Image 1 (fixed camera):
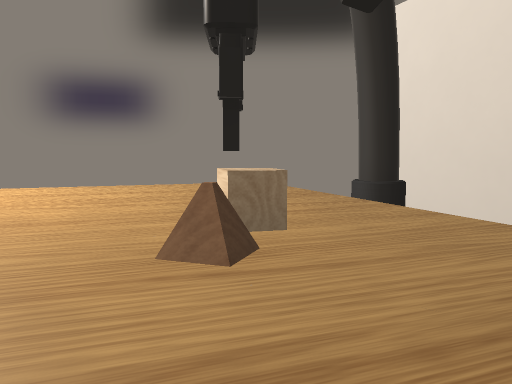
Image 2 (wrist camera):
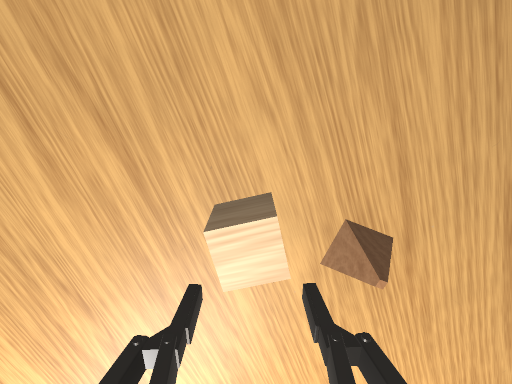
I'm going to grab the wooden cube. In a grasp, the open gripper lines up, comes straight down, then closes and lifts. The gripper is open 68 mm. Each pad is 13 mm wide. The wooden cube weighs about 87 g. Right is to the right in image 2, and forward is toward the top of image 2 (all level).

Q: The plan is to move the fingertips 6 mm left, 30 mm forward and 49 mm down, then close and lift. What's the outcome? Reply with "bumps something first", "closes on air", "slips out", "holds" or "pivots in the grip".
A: holds
